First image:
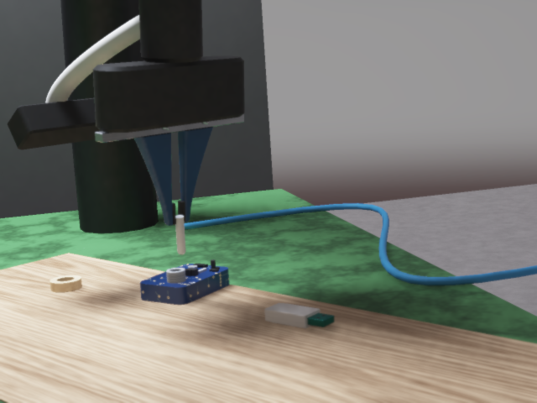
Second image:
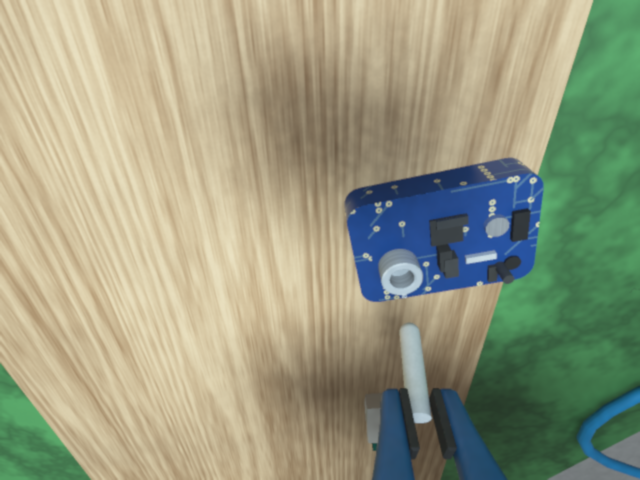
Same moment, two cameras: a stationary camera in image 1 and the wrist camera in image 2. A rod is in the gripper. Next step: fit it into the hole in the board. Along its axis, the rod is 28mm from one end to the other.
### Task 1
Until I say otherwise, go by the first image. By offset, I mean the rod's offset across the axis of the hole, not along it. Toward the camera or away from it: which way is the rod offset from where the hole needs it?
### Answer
Toward
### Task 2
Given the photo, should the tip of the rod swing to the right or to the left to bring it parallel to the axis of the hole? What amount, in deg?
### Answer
1° right
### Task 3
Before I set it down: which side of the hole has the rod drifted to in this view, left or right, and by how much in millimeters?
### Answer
Right, 5.1 millimeters
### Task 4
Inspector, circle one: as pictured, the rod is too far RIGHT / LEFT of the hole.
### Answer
Right
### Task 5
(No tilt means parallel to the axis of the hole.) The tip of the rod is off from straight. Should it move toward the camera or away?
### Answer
toward
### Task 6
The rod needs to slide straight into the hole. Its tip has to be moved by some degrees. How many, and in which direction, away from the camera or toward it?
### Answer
10 degrees, toward the camera.
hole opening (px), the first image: x=175, y=269
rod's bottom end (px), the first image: x=181, y=254
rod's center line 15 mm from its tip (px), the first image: x=180, y=234
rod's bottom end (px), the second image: x=408, y=324
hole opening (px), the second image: x=402, y=280
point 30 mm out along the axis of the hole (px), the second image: x=425, y=356
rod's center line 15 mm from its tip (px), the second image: x=413, y=369
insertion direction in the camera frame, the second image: [0.00, -0.56, 0.83]
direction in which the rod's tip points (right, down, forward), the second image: [0.09, -0.67, 0.74]
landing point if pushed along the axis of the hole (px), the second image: x=401, y=297
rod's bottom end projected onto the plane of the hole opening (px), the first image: x=183, y=271
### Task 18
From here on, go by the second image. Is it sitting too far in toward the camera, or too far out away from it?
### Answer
Too far out away from it
